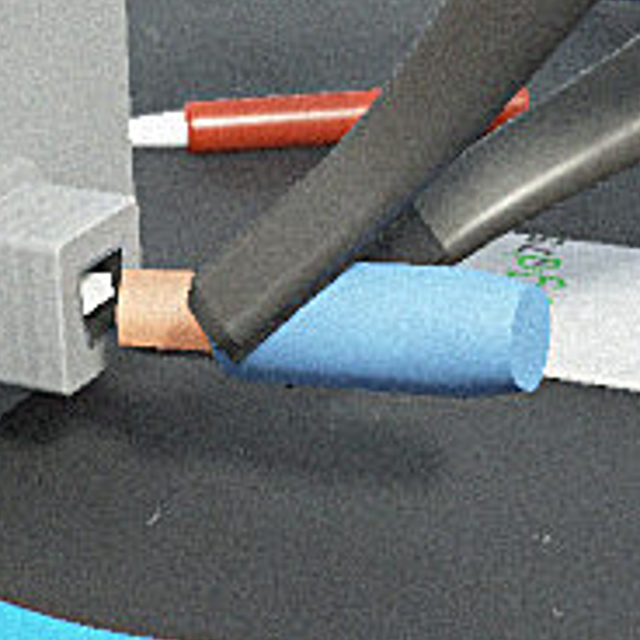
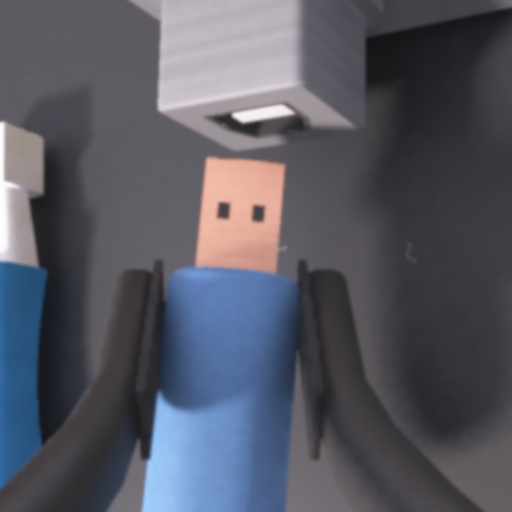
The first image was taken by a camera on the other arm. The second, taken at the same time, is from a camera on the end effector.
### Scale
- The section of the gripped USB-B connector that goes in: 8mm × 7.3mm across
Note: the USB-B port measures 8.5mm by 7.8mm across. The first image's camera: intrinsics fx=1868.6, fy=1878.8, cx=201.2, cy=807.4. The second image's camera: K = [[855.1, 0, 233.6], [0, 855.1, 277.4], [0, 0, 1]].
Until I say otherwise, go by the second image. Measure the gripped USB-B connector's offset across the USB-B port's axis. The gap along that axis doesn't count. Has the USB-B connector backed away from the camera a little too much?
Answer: Yes
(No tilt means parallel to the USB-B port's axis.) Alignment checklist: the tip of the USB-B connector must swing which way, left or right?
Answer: left
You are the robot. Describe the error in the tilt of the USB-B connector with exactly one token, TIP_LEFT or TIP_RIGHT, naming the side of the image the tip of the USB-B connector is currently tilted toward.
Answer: TIP_RIGHT
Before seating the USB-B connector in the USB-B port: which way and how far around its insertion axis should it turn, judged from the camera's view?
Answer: counterclockwise 30°
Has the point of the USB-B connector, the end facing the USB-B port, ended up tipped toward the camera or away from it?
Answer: Away from it
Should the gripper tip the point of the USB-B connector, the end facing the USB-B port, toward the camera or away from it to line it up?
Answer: Toward the camera
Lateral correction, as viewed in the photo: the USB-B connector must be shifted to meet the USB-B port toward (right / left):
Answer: Right
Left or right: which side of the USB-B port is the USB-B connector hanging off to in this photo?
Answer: left
